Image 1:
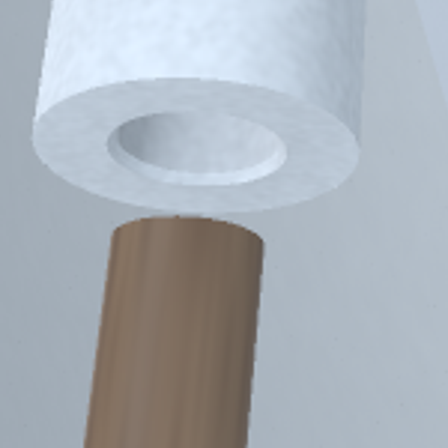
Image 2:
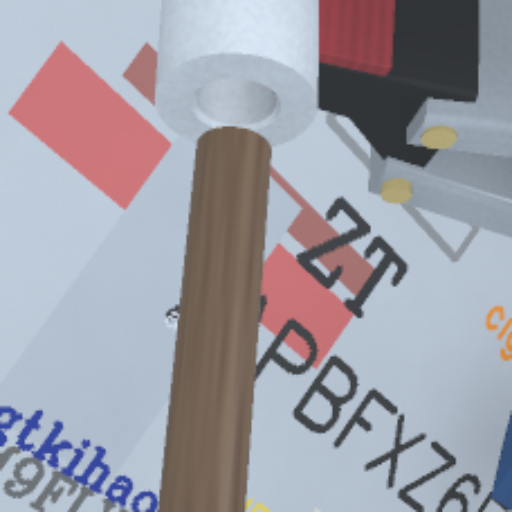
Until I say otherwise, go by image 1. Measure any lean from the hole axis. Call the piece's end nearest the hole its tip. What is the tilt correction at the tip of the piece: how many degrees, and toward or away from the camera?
3° away from the camera

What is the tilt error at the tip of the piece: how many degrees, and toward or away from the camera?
3° toward the camera

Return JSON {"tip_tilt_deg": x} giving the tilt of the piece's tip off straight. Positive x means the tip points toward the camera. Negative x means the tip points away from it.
{"tip_tilt_deg": 3}
